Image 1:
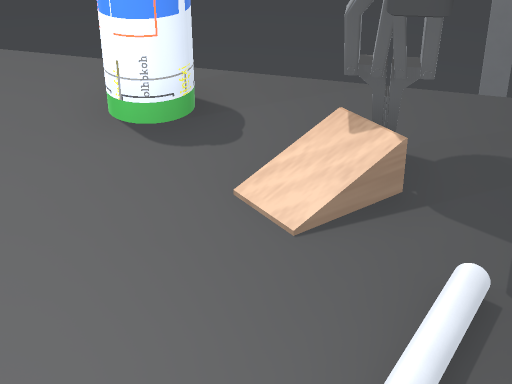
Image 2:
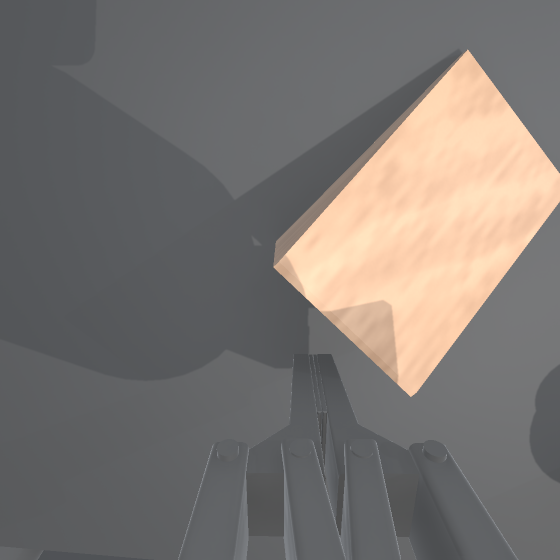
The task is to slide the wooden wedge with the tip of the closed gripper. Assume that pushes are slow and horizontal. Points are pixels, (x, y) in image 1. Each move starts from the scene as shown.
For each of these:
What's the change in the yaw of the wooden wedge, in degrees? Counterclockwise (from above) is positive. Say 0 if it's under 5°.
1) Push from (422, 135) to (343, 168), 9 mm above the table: 0
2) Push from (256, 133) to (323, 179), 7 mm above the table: 22
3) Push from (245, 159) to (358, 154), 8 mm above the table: -22
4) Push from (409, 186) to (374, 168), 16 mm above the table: 14
